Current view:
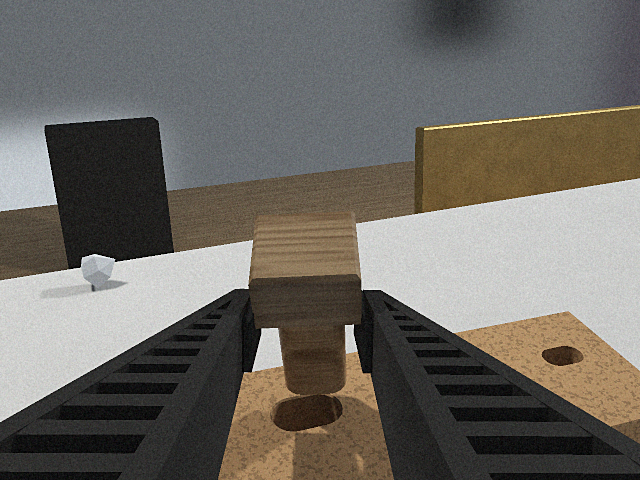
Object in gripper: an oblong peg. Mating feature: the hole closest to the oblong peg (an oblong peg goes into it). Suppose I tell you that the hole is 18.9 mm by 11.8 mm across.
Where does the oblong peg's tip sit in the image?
(315, 379)
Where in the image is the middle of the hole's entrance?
(306, 411)
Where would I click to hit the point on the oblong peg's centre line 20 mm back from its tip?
(311, 330)
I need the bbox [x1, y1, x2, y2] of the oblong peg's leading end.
[285, 365, 346, 394]
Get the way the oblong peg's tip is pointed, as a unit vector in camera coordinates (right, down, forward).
[0.05, 0.77, 0.64]
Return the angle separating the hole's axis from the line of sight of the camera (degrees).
46.4 deg
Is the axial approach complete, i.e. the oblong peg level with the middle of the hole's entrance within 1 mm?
No
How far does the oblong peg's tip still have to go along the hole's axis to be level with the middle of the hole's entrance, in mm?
7.4 mm
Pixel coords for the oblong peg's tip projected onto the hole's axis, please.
(306, 389)
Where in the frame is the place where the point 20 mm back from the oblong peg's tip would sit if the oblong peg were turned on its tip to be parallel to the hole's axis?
(316, 318)
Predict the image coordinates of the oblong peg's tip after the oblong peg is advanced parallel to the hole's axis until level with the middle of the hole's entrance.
(315, 400)
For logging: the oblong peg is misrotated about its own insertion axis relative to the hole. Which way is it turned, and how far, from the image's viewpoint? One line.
clockwise 17.1 degrees
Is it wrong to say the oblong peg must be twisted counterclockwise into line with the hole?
No
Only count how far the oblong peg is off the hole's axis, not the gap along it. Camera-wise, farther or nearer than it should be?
Farther
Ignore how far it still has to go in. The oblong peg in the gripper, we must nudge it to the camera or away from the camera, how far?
To the camera, 4.1 mm.
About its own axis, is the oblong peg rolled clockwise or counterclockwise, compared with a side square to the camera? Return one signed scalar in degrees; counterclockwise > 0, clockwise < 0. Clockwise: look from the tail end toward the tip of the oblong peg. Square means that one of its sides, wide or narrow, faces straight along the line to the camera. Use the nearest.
-3.2
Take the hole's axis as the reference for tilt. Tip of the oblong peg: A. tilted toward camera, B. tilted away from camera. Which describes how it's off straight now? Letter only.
B
